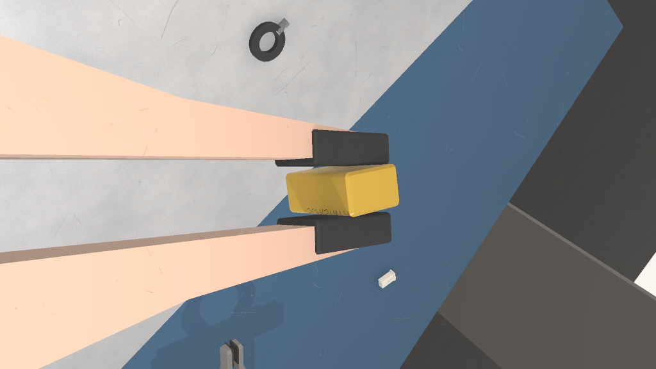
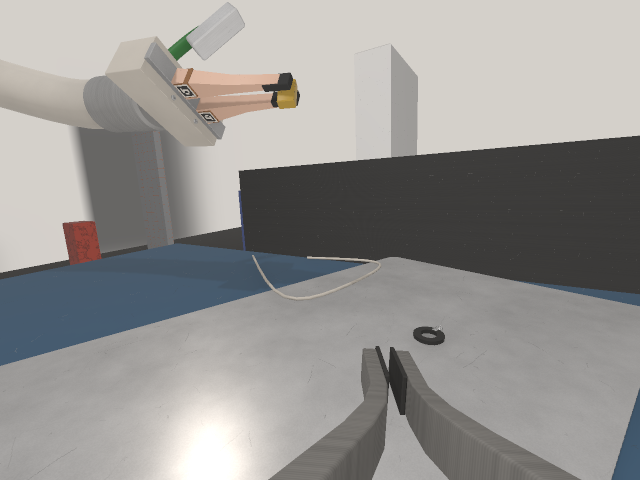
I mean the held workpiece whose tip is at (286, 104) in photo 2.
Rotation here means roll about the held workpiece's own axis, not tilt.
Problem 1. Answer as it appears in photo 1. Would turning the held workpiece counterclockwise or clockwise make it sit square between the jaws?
clockwise

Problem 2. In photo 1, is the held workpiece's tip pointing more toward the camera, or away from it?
away

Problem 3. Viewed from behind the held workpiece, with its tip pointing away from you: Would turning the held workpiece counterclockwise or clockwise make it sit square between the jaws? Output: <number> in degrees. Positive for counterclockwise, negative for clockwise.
-7

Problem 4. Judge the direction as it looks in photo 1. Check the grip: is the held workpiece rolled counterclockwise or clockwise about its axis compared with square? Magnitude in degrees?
counterclockwise, 7°

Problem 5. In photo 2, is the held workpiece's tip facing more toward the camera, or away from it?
toward
